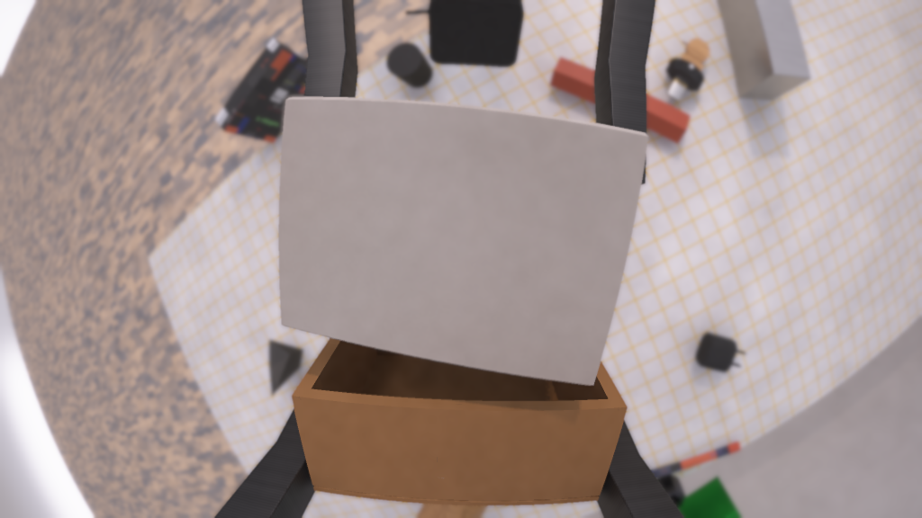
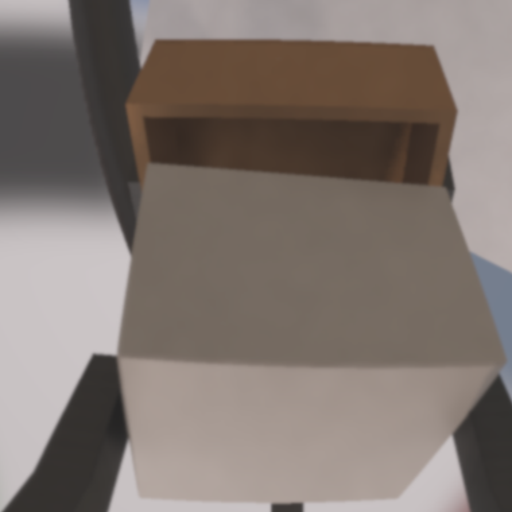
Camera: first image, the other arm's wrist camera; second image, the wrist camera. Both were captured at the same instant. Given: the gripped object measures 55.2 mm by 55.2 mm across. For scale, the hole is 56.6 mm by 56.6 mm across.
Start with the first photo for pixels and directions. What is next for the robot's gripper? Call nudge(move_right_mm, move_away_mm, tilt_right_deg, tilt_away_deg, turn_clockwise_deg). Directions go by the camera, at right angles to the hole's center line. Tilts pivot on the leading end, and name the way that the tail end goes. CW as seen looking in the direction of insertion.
nudge(1.7, 4.3, -5, 0, -8)
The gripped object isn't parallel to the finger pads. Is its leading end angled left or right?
Left
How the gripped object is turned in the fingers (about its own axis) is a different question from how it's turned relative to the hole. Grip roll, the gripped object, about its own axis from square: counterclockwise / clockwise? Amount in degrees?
8° clockwise
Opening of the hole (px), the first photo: x=461, y=332
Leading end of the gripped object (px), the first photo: x=455, y=301
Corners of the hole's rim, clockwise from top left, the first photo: x=373, y=288, x=553, y=294, x=608, y=399, x=311, y=388
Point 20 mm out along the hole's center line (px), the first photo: x=464, y=253
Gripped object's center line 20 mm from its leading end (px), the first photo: x=466, y=214
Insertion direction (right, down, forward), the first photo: [-0.03, 0.96, 0.27]
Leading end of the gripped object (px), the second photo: x=280, y=274
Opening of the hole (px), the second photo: x=289, y=227
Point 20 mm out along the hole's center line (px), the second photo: x=287, y=299
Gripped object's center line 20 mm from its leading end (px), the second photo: x=286, y=354
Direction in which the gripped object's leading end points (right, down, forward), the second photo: [-0.07, -0.65, 0.76]
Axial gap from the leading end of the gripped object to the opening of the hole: 10 mm
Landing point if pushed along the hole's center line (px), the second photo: x=282, y=241
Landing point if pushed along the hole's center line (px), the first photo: x=454, y=340
